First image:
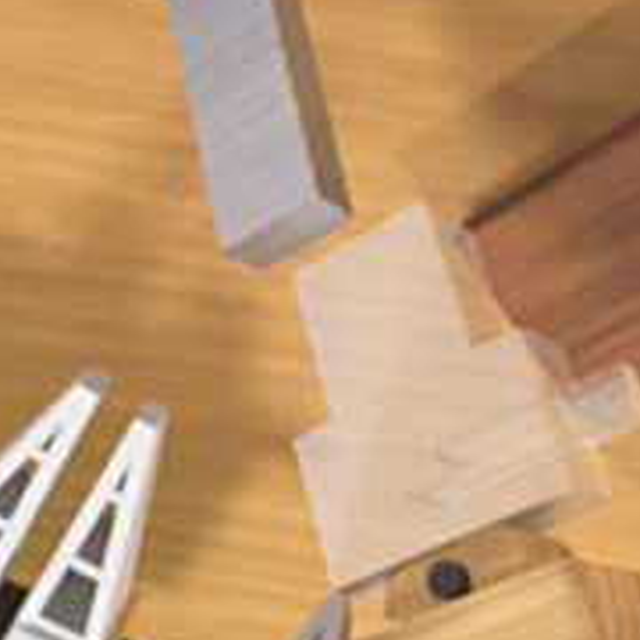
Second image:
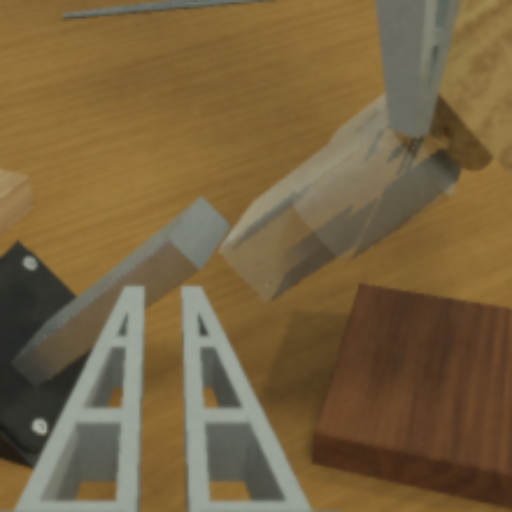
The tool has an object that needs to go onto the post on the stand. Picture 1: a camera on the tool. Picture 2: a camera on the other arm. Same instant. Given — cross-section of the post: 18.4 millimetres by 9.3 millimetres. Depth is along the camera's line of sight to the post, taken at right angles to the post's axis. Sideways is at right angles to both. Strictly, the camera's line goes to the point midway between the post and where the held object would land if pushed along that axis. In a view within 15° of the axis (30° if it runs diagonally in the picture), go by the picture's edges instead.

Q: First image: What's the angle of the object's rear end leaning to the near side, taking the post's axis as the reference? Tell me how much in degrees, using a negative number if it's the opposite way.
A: +1
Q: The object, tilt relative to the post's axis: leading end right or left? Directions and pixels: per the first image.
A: Left
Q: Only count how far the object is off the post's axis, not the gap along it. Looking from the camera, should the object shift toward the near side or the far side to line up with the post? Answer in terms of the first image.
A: Near side
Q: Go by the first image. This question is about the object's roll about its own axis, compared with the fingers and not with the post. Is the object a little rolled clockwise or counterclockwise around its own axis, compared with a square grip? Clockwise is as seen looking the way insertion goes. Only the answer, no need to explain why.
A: Counterclockwise
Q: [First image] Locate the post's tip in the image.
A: (288, 235)
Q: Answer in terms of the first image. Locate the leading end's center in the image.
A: (382, 253)
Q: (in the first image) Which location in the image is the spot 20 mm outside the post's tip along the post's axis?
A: (317, 361)
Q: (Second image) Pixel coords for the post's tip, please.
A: (200, 232)
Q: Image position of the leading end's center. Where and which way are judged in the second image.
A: (259, 251)
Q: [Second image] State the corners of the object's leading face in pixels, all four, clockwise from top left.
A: (253, 200), (298, 250), (266, 306), (216, 251)
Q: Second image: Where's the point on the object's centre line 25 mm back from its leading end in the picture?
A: (345, 189)
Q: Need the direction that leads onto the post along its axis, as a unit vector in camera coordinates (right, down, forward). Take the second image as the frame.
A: [-0.60, 0.47, 0.64]
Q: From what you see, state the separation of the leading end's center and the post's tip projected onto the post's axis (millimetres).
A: 2.2
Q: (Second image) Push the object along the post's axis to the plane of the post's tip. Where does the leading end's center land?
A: (253, 255)
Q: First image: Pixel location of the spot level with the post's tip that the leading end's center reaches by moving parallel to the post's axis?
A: (379, 240)
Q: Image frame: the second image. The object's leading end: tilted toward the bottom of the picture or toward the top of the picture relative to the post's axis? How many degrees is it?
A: 0°
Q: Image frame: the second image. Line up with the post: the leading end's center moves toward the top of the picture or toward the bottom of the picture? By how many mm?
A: 10.8 mm up
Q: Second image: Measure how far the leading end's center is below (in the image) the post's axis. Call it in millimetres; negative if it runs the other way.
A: +10.8
